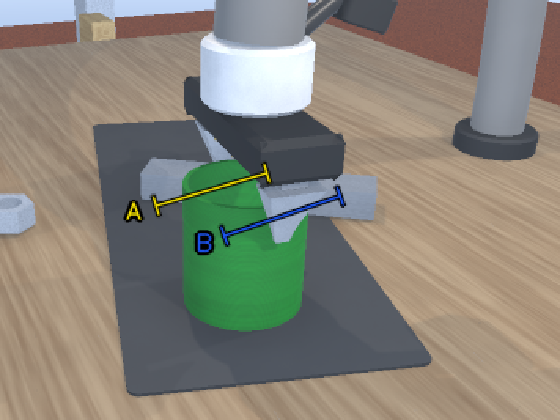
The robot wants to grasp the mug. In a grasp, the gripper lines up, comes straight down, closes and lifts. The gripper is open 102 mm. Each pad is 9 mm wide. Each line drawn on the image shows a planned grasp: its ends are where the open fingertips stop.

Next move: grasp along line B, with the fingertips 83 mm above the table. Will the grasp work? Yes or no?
No
